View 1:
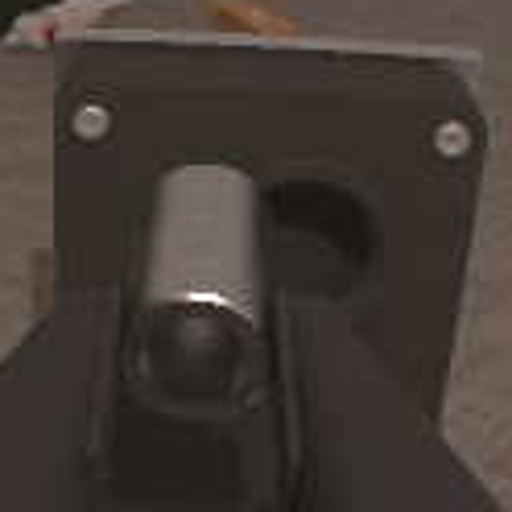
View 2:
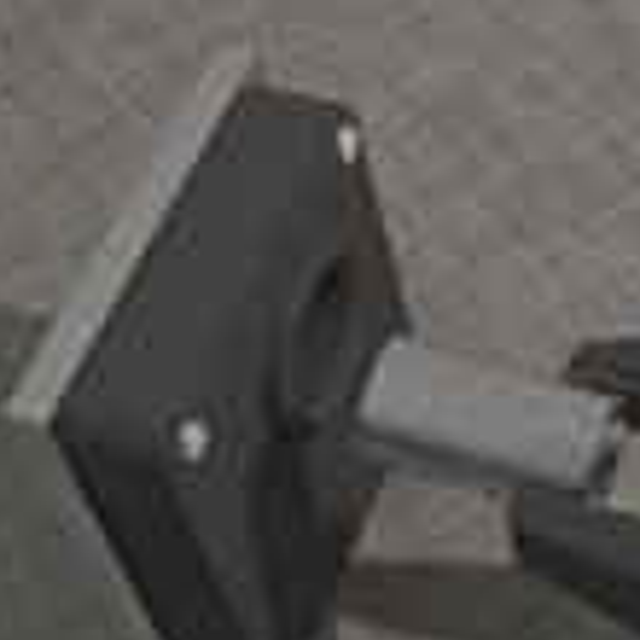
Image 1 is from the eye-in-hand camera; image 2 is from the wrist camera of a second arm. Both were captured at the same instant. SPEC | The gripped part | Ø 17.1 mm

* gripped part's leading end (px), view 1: [206, 223]
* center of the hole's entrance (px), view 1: [301, 257]
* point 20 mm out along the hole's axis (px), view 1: [311, 328]
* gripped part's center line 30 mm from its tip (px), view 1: [194, 360]
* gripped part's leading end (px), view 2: [386, 396]
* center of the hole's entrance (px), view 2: [330, 340]
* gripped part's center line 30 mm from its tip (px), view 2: [606, 463]
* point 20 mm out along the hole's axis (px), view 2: [462, 371]
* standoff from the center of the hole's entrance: 16.7 mm
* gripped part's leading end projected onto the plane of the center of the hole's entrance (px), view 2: [270, 367]
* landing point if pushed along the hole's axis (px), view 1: [207, 170]

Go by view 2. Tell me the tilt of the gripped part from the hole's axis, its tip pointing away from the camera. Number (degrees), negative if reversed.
-2

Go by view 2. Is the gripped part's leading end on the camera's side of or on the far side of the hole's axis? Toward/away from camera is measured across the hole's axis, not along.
camera's side

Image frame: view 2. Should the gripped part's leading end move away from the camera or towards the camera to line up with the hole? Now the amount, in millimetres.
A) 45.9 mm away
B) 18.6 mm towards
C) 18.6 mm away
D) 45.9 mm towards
C

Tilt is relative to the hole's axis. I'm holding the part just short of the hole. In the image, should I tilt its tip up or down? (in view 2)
Down

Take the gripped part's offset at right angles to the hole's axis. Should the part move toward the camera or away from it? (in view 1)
away

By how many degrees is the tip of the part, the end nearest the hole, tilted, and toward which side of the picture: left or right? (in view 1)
2° to the right

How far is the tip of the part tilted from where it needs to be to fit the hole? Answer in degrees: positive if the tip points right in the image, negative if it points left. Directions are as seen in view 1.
+2°
